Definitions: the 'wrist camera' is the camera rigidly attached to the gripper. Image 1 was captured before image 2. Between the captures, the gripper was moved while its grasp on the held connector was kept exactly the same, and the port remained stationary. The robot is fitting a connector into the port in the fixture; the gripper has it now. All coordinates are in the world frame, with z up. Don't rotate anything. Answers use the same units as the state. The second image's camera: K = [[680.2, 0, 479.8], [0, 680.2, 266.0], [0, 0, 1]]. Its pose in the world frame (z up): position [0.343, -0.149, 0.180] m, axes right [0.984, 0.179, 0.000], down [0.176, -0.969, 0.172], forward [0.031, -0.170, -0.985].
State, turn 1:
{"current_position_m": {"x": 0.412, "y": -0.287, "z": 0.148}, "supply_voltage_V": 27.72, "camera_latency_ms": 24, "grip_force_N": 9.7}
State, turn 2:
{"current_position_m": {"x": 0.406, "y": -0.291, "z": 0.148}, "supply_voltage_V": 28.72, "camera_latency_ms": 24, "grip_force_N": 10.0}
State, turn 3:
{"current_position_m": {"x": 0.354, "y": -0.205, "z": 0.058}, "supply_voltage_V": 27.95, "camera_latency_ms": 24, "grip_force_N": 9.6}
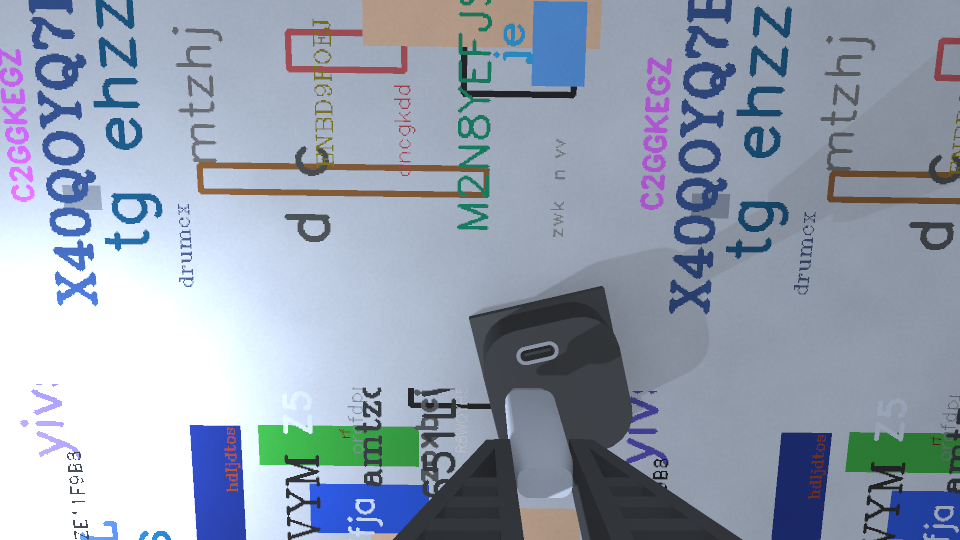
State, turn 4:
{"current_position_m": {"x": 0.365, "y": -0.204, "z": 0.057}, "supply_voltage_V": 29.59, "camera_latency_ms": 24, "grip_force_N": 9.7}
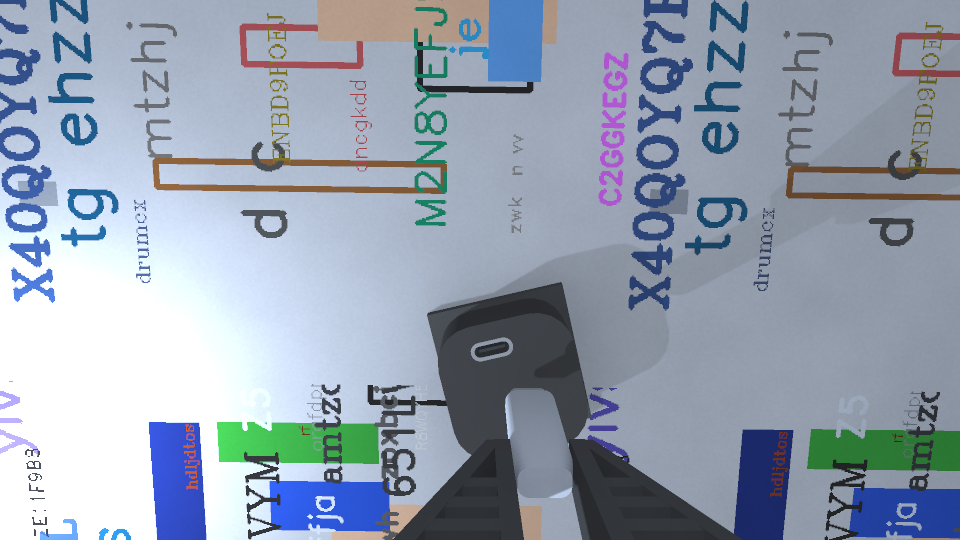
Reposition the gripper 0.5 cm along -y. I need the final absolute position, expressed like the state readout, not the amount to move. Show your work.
Now at {"x": 0.365, "y": -0.204, "z": 0.057}
Move by {"x": 0.000, "y": -0.005, "z": 0.000}
x: 0.365 + 0.000 = 0.365
y: -0.204 - 0.005 = -0.209
z: 0.057 + 0.000 = 0.057
So: {"x": 0.365, "y": -0.209, "z": 0.057}
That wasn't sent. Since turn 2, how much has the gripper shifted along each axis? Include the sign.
{"x": -0.041, "y": 0.087, "z": -0.091}
